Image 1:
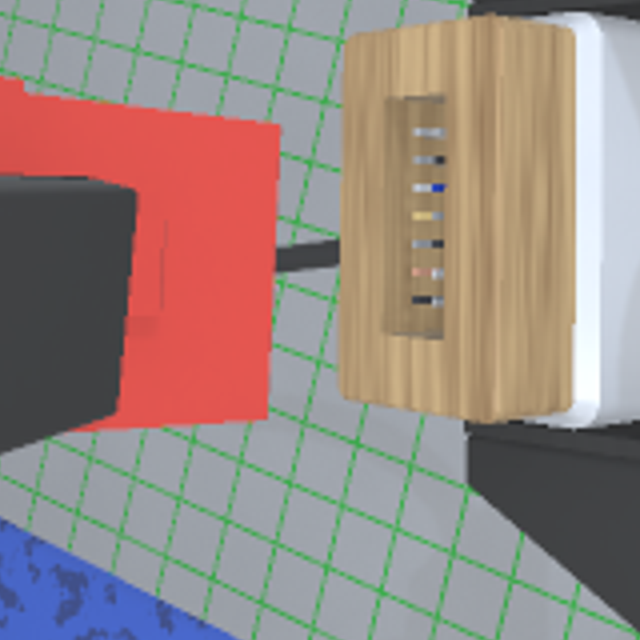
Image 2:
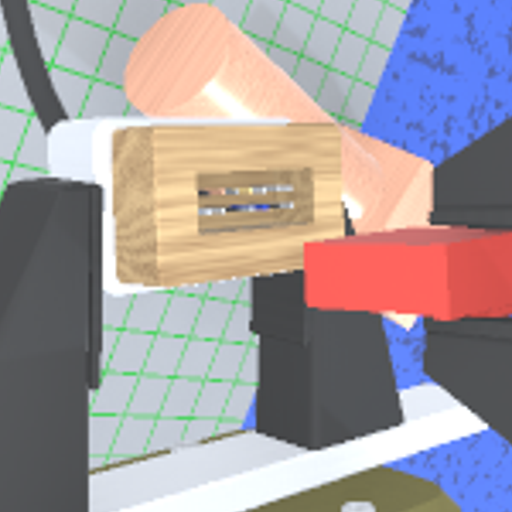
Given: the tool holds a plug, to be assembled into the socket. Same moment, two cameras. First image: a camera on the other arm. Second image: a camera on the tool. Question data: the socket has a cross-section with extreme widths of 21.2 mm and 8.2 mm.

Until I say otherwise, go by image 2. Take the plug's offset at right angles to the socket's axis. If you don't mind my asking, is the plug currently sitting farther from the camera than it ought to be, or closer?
closer
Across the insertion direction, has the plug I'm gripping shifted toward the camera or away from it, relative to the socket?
It has shifted toward the camera.
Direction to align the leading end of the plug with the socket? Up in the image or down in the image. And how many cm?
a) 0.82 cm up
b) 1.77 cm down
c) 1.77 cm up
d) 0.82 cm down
a
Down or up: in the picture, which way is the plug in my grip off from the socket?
down
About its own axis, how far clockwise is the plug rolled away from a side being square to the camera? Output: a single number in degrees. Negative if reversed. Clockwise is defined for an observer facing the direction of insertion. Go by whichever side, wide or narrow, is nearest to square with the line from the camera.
-8
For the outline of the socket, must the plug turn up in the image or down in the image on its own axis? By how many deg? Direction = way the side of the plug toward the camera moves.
1° up
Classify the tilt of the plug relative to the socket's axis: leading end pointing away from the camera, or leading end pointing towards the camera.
towards
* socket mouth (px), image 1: (412, 215)
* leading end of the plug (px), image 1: (246, 269)
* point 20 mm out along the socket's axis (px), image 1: (220, 213)
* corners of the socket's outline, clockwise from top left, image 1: (384, 98), (446, 93), (443, 340), (380, 334)
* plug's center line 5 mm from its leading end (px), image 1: (186, 267)
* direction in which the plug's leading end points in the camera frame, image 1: [0.72, 0.10, 0.69]
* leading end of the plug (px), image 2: (361, 264)
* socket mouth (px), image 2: (258, 199)
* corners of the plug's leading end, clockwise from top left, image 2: (301, 242), (411, 226), (414, 284), (304, 307)
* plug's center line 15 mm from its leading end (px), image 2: (459, 268)
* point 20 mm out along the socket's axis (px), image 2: (363, 199)
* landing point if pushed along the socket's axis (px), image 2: (238, 258)
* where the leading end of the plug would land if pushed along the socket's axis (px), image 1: (475, 264)
